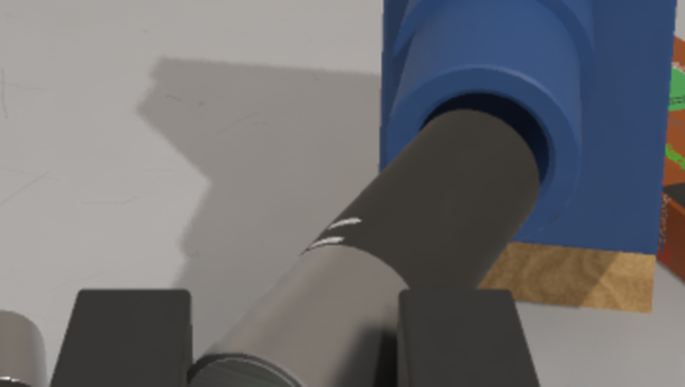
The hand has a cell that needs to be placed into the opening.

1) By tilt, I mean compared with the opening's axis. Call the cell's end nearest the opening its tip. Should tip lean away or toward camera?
away
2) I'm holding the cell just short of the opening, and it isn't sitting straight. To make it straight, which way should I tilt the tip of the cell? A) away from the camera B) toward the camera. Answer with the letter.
A
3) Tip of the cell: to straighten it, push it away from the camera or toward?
Away
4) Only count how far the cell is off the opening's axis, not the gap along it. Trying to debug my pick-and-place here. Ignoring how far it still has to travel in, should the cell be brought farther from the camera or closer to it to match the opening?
Farther
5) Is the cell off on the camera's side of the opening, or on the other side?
the camera's side
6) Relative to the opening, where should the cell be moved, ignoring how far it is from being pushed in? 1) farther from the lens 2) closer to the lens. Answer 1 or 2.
1
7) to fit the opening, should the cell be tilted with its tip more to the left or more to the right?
left
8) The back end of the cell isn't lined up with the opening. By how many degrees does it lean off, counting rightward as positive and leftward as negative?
-17°
